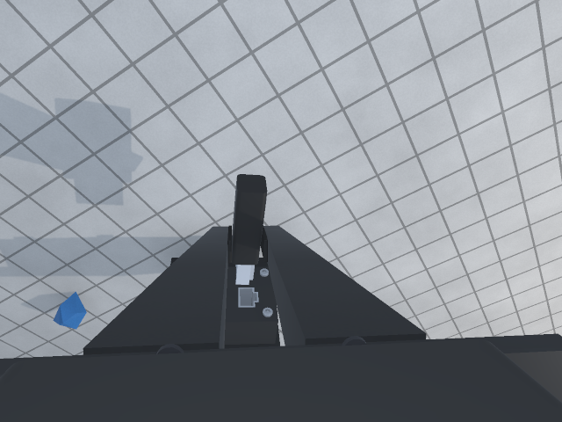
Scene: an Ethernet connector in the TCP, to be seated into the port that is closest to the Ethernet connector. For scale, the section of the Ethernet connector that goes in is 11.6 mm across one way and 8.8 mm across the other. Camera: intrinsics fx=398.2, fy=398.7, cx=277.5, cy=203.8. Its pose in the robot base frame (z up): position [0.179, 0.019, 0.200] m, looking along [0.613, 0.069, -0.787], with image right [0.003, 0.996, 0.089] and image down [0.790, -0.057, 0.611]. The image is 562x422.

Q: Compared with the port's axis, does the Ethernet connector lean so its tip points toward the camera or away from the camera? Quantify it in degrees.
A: toward, 3.4°
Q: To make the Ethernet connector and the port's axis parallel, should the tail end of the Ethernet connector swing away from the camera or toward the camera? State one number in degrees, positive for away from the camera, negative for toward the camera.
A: -3.4
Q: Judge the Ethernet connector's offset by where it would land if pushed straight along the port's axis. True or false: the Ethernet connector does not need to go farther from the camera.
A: False
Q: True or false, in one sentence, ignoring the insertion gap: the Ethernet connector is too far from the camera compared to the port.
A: False, it is not too far from the camera.
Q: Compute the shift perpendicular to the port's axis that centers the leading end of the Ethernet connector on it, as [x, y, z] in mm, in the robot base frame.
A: [0.3, 3.5, -6.9]
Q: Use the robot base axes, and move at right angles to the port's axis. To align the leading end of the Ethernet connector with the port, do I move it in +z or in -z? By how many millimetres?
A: -z, 6.9 mm
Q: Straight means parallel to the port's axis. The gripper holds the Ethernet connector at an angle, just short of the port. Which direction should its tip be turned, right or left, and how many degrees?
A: Right, 2.1 degrees
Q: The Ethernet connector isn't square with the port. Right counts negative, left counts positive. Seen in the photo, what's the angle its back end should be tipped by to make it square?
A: 2.1°
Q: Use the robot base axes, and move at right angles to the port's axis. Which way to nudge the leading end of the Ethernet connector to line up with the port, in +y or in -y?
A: +y
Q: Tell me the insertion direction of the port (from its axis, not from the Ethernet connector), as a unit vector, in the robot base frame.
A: [1.00, -0.09, 0.00]
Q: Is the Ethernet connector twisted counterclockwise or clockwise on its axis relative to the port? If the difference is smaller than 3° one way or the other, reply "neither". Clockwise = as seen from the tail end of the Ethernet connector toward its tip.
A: neither
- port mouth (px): x=246, y=297
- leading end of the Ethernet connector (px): x=242, y=276
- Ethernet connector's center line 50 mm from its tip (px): x=250, y=196
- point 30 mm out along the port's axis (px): x=248, y=259
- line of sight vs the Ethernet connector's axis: 45.6°
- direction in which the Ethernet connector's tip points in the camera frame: [-0.13, 0.82, 0.55]
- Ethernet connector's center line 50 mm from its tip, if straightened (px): x=246, y=199
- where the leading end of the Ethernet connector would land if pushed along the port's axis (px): x=240, y=307
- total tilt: 4.0°
